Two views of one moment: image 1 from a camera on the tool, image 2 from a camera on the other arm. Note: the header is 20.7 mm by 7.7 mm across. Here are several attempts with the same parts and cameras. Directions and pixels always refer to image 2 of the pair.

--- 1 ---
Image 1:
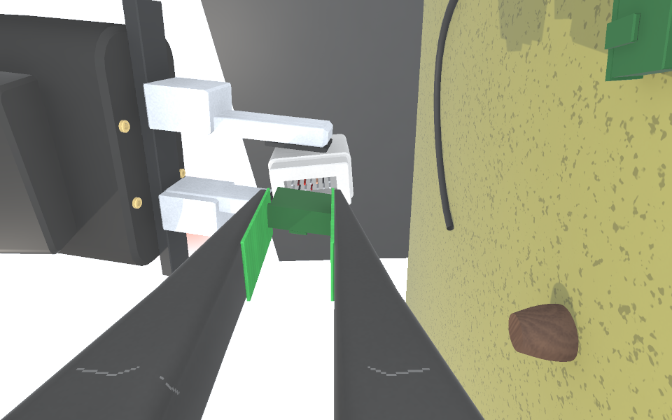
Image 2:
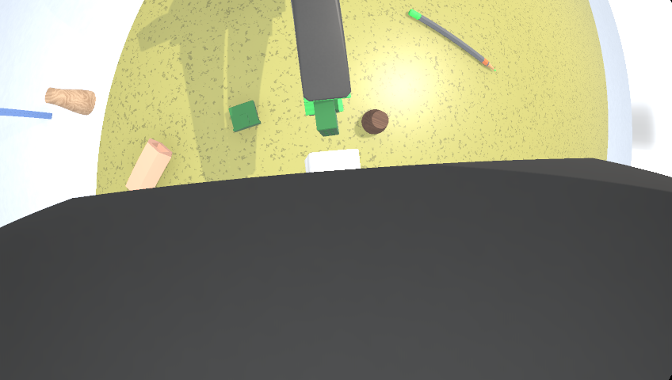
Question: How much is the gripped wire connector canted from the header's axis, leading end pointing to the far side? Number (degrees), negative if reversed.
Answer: 2

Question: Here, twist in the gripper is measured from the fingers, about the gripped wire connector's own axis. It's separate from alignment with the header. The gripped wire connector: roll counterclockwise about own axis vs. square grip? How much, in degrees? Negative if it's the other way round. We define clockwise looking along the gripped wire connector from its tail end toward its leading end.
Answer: -9

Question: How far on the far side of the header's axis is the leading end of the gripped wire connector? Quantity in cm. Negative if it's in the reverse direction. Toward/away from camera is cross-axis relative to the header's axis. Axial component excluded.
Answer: -0.23

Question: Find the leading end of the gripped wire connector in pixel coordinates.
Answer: (329, 132)

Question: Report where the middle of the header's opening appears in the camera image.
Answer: (328, 154)

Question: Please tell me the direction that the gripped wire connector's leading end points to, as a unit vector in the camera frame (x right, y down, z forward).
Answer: [0.13, 0.99, 0.09]

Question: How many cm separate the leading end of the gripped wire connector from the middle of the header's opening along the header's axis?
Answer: 0.87 cm

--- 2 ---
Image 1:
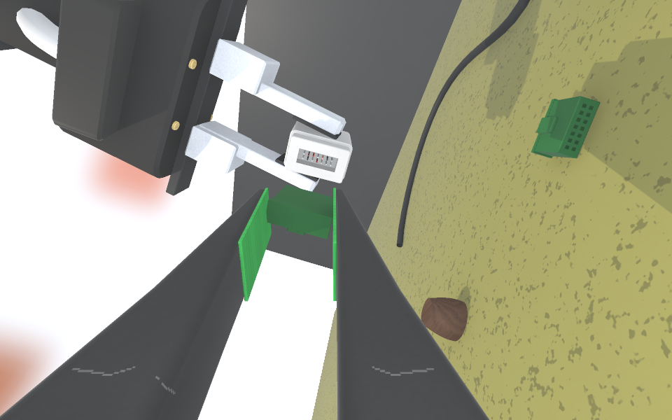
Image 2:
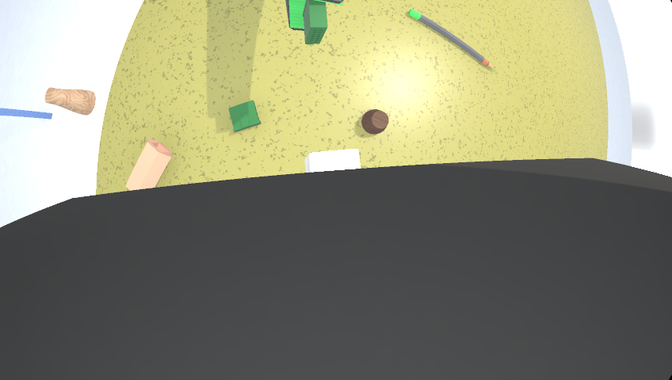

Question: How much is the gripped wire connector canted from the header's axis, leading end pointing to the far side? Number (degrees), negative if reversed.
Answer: 9

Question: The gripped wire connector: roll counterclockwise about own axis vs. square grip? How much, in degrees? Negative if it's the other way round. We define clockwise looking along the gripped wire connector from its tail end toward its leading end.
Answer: -13

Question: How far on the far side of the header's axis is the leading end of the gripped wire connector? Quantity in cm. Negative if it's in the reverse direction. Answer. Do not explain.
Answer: 0.00

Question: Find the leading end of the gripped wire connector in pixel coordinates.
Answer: (315, 36)

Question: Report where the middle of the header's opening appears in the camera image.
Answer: (328, 154)

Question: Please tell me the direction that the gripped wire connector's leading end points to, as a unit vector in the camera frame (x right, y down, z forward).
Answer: [0.07, 0.97, 0.22]

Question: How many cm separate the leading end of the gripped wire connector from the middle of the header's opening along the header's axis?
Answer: 5.68 cm

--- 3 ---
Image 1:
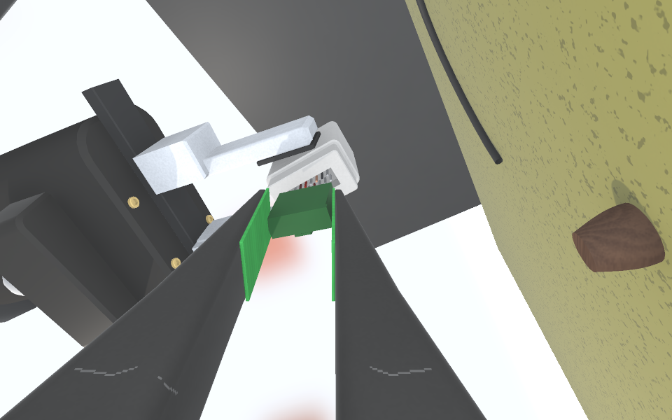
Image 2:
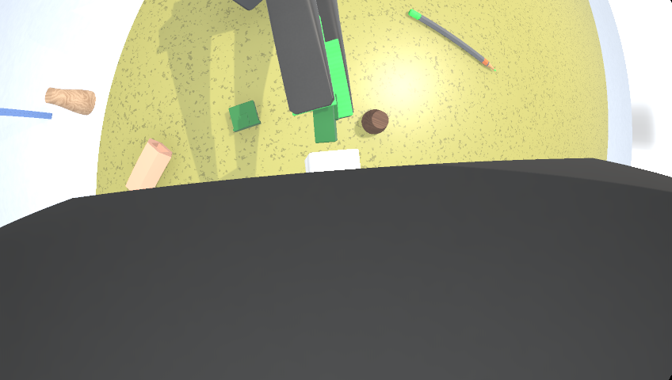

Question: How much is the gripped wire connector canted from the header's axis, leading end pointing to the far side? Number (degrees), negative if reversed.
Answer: 9

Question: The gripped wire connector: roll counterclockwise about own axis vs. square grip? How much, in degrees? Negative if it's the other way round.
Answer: 16

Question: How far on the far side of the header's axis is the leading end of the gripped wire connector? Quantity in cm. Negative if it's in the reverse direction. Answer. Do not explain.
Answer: -0.18

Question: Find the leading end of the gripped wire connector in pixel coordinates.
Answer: (327, 141)

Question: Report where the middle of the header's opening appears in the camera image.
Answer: (328, 154)

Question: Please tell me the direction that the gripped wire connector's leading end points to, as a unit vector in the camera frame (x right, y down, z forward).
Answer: [0.08, 0.97, 0.21]

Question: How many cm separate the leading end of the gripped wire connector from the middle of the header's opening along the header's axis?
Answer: 0.52 cm
